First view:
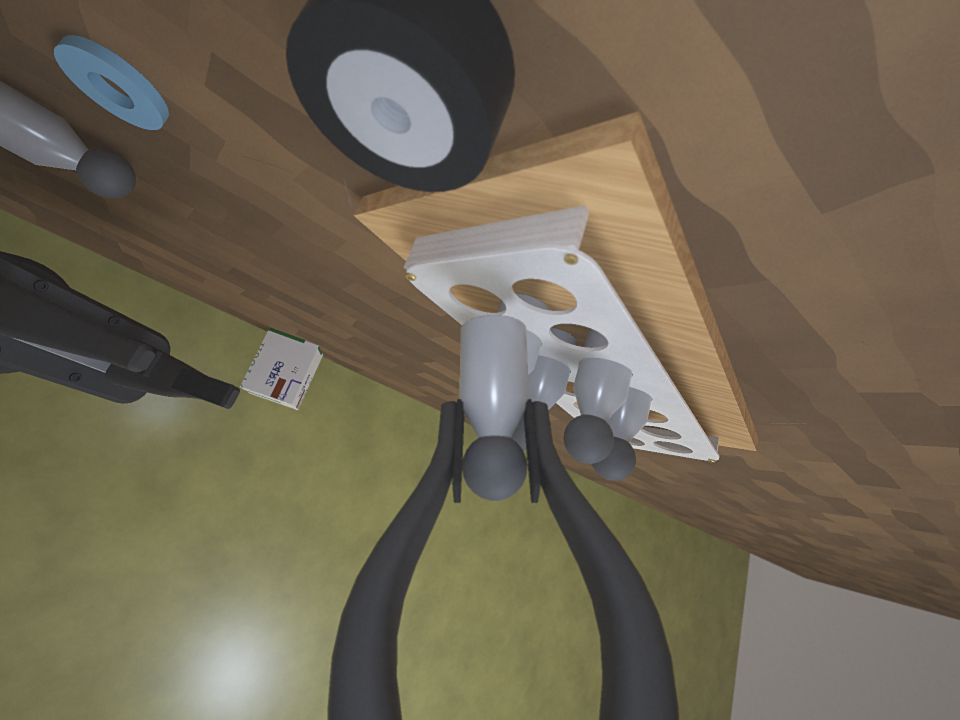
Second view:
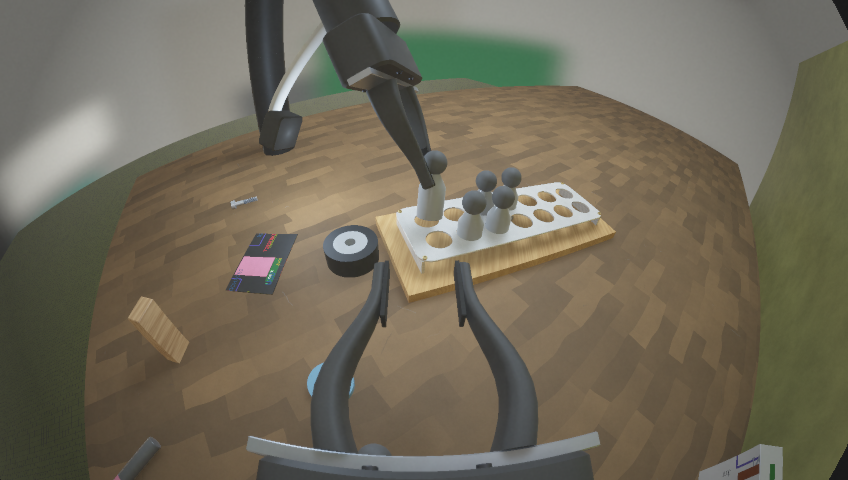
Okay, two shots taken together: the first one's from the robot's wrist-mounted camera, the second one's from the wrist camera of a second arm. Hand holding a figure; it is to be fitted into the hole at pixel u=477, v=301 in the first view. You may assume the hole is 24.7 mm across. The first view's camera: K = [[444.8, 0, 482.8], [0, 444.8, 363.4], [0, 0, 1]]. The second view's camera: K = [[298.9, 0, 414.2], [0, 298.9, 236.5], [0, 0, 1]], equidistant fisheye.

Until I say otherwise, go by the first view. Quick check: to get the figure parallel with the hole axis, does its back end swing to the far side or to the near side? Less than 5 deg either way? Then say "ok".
ok

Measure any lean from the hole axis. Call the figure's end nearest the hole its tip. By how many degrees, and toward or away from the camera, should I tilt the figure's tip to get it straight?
3.3 degrees, toward the camera.

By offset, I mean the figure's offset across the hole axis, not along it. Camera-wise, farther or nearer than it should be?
Nearer

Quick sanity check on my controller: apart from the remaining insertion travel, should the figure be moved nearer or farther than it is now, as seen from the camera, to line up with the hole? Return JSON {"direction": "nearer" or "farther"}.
{"direction": "farther"}

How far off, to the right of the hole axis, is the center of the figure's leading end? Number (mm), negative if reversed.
9

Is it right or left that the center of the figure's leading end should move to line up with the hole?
Left

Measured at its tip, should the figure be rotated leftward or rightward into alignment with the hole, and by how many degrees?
Rightward, 17.3°

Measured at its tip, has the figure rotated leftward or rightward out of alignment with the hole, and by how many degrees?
Leftward, 17.3°

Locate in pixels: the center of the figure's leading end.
(493, 328)

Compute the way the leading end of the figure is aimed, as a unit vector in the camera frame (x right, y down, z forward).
[0.00, -0.94, 0.33]

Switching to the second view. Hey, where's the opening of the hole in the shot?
(439, 239)

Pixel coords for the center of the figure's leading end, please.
(429, 216)

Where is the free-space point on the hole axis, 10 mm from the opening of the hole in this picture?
(439, 230)

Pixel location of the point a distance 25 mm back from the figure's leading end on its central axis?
(432, 190)

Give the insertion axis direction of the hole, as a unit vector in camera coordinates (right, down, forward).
[-0.01, 0.77, 0.64]

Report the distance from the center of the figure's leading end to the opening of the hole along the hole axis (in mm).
15

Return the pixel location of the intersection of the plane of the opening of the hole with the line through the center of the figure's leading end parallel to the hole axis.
(428, 229)

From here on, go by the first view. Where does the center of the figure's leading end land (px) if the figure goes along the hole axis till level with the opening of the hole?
(505, 294)
